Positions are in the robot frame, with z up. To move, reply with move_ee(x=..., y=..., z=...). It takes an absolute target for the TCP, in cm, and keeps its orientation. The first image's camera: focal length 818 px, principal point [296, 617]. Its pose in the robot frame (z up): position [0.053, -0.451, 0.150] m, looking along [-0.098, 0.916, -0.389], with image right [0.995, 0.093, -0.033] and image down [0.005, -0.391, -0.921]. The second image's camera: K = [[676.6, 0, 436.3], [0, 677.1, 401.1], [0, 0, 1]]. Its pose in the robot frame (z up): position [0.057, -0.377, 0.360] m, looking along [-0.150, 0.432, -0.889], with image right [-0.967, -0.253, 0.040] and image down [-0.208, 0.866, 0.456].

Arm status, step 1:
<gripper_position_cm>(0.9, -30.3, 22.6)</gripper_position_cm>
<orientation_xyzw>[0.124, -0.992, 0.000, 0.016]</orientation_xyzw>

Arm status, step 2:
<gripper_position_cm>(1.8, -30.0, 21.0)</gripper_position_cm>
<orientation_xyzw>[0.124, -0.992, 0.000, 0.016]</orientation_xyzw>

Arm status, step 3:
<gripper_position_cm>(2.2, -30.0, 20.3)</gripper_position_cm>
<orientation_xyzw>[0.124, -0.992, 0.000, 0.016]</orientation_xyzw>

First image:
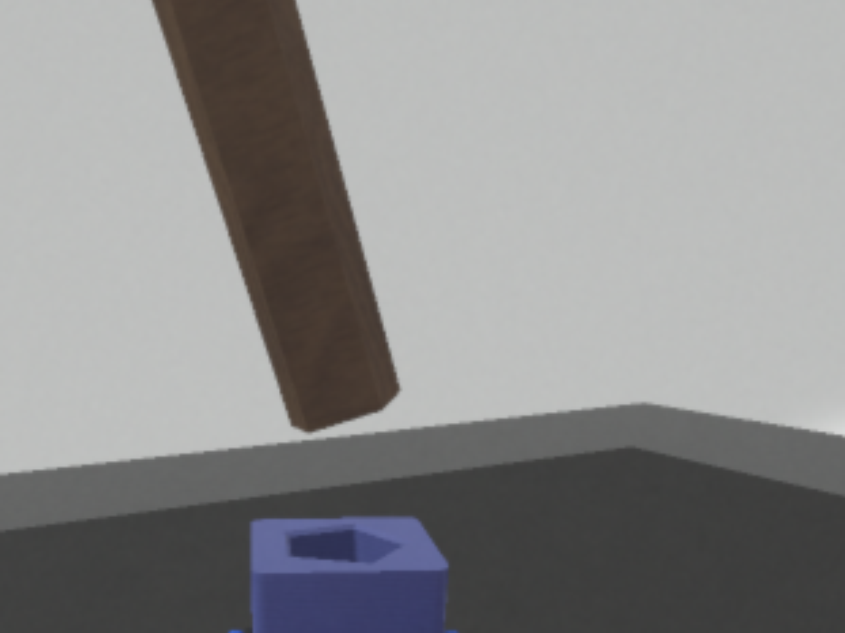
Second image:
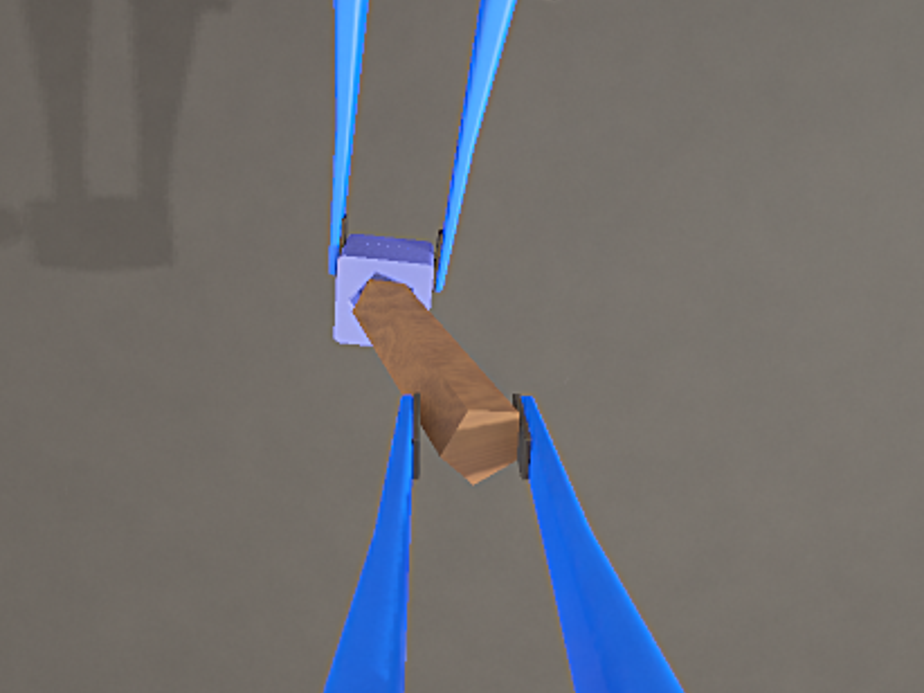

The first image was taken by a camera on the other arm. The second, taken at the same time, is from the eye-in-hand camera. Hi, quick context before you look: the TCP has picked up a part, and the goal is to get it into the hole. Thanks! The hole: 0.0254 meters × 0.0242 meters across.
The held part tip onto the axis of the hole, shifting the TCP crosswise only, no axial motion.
move_ee(x=2.2, y=-29.1, z=20.3)
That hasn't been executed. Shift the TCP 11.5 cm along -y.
move_ee(x=2.2, y=-41.5, z=20.3)
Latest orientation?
[0.124, -0.992, 0.000, 0.016]
